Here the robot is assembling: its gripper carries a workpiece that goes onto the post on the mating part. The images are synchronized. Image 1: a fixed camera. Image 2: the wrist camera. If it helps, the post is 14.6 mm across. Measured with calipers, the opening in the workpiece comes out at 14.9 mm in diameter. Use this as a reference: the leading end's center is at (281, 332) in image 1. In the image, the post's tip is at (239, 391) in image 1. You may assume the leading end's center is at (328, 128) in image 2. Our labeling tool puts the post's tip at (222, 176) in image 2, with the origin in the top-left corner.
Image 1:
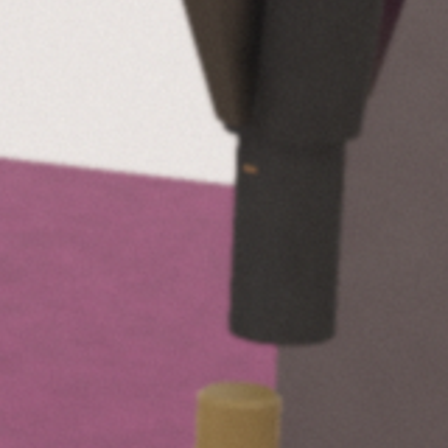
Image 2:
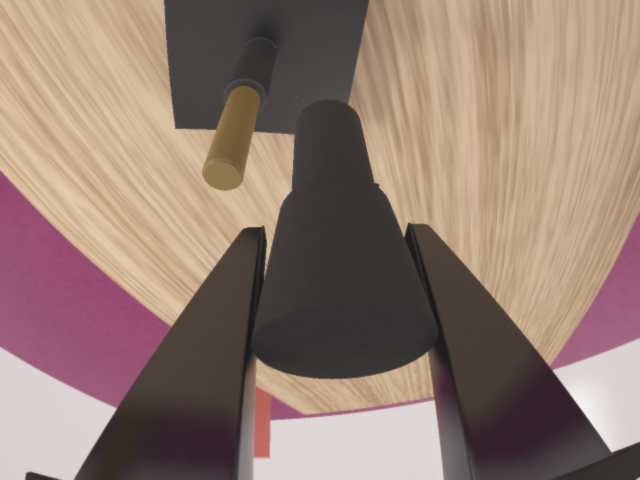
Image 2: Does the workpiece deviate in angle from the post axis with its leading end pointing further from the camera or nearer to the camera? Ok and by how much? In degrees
0°

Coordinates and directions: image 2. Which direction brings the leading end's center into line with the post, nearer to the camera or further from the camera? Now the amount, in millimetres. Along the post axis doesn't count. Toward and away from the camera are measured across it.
24 mm further

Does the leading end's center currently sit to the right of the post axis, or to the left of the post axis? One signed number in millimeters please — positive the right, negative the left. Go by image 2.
31

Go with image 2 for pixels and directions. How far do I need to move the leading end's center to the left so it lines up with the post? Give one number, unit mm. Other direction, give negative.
31
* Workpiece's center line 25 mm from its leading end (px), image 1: (288, 199)
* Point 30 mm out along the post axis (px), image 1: (247, 221)
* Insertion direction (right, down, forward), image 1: [-0.04, 0.95, 0.32]
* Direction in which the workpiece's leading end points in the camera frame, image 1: [-0.04, 0.95, 0.32]
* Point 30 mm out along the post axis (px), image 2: (205, 245)
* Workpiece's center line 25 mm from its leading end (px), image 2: (332, 181)
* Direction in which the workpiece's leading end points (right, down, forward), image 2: [-0.03, -0.76, 0.65]
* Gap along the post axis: 1 mm
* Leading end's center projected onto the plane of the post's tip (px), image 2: (328, 127)
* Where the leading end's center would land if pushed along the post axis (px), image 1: (281, 336)
